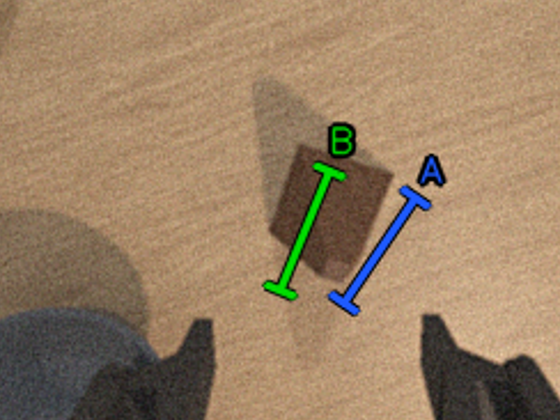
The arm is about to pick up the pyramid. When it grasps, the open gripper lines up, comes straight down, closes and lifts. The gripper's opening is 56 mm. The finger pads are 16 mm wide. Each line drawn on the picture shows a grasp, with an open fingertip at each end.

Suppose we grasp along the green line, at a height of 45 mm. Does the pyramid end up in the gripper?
Yes
